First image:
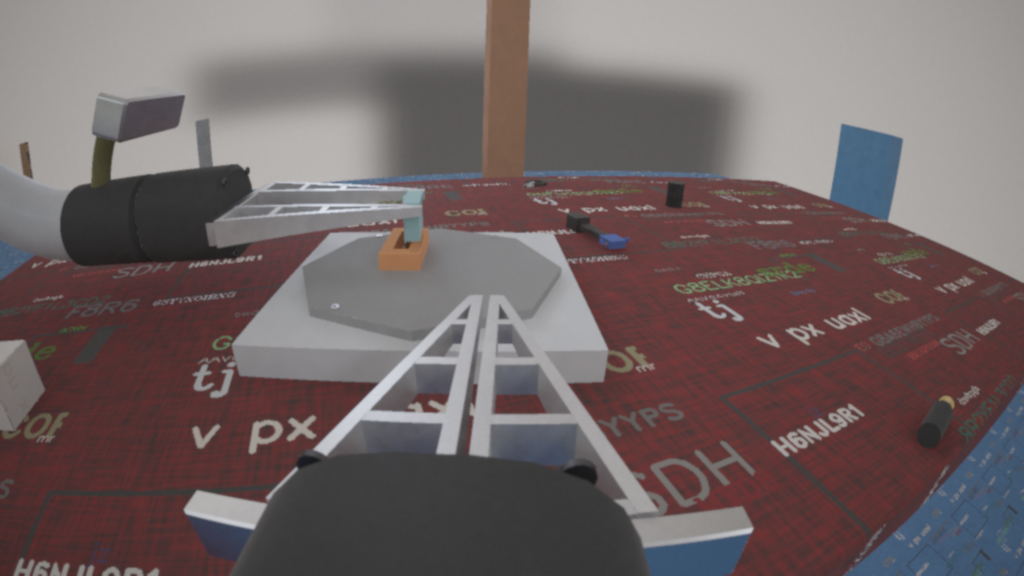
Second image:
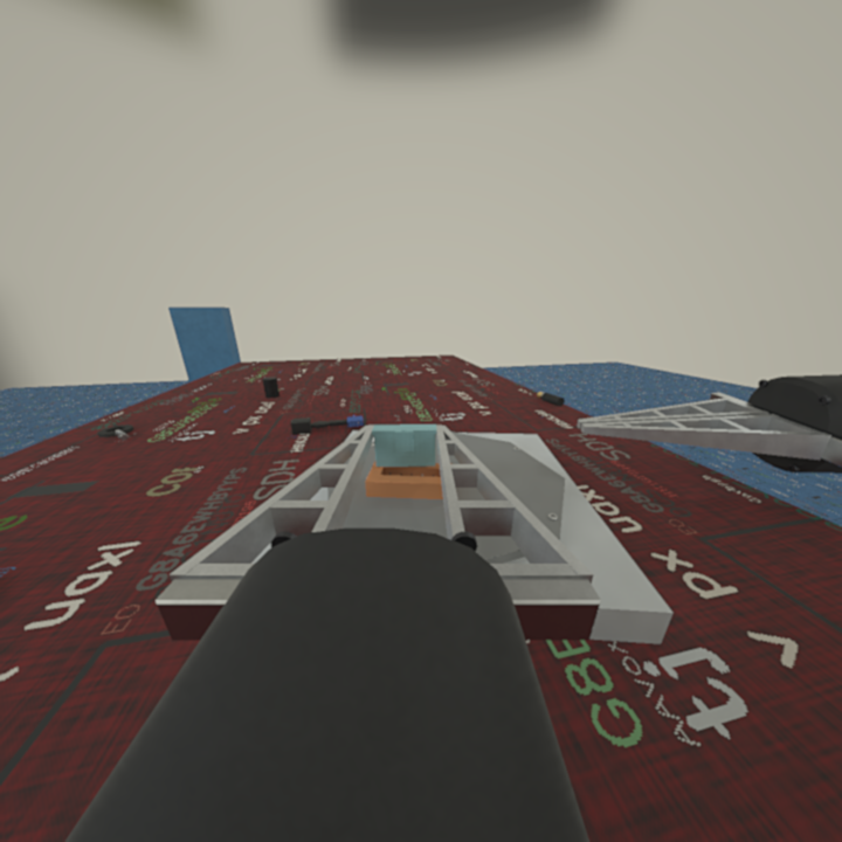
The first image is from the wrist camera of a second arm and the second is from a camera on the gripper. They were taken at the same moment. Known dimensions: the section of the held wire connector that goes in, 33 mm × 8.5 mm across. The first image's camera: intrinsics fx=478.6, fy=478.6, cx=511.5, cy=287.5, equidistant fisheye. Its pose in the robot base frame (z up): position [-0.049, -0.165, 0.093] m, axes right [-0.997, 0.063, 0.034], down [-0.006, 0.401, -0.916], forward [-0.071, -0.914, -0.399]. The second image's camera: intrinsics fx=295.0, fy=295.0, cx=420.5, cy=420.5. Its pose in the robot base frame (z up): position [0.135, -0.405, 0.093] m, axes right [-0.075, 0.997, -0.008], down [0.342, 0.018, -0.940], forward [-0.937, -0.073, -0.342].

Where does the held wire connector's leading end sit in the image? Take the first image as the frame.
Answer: [414, 233]
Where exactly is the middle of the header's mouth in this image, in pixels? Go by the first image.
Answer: [405, 239]
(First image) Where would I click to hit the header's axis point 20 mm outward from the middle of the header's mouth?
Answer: [403, 205]
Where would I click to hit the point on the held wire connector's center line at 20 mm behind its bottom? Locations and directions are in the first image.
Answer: [413, 199]
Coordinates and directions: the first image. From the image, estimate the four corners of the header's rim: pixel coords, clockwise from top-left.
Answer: [401, 231], [416, 231], [408, 249], [392, 249]
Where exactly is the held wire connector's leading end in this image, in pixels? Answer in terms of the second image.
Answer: [406, 463]
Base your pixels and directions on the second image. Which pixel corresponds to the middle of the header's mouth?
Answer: [411, 471]
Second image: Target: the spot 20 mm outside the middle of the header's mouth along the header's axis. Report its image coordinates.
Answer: [410, 438]
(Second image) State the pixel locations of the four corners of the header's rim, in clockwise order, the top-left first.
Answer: [383, 467], [441, 468], [441, 476], [380, 475]
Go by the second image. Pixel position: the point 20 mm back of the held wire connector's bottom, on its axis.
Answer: [404, 430]
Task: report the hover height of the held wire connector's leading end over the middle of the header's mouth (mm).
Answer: 2.7 mm
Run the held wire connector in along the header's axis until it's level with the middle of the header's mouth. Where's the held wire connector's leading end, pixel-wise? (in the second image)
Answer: [406, 467]
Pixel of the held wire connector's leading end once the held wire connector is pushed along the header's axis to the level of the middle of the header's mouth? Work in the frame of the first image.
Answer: [414, 237]
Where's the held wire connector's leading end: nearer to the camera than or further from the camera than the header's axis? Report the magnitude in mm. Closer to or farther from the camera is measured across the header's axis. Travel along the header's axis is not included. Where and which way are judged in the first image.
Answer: Further, 2.7 mm
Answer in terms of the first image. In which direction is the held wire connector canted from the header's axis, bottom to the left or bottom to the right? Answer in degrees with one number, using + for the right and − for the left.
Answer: -0.6
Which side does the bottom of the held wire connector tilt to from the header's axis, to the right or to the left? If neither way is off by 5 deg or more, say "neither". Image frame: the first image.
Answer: neither
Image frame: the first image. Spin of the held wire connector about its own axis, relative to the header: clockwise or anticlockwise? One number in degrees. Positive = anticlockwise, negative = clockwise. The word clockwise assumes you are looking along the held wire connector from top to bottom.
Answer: +3.5
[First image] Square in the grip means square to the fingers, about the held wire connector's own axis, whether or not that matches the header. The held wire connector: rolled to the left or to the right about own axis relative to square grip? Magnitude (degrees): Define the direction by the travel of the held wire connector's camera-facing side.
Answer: Left, 0.8 deg
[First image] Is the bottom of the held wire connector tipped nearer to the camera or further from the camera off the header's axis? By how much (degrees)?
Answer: Nearer, 0.7 deg
